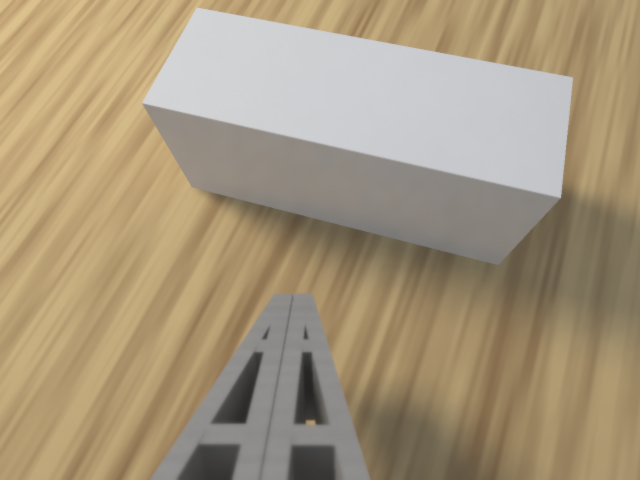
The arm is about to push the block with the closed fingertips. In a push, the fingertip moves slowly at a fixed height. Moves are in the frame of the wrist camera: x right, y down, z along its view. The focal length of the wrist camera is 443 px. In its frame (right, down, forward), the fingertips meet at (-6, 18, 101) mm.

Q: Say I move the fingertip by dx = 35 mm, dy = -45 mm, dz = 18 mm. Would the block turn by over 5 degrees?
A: Yes

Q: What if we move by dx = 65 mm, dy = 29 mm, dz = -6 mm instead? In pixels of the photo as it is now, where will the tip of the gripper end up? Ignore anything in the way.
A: (593, 458)

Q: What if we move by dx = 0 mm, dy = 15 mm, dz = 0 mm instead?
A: (295, 384)
